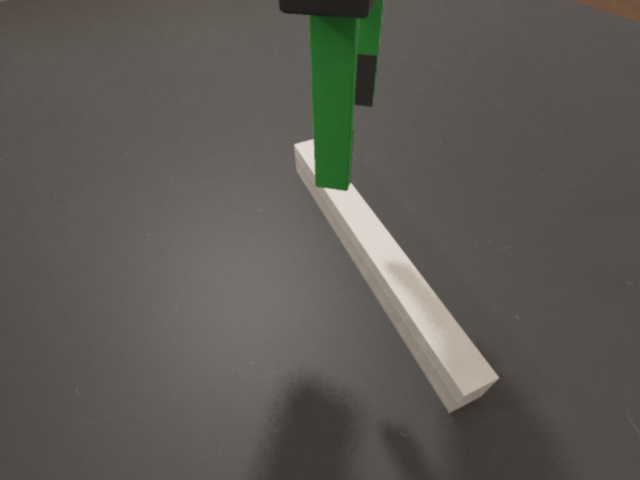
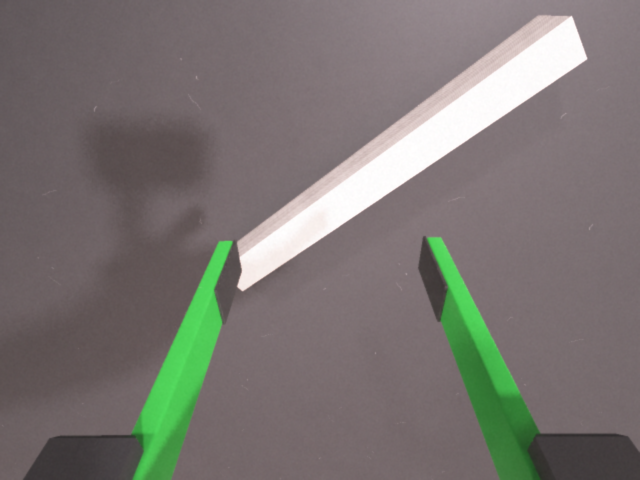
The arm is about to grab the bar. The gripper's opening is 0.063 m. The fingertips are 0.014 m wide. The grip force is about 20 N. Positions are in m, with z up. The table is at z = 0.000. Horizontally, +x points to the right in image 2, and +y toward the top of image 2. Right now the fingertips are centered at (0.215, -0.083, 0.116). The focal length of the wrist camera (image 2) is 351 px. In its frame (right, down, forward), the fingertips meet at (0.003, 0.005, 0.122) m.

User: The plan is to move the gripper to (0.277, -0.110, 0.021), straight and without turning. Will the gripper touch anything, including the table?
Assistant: Yes.
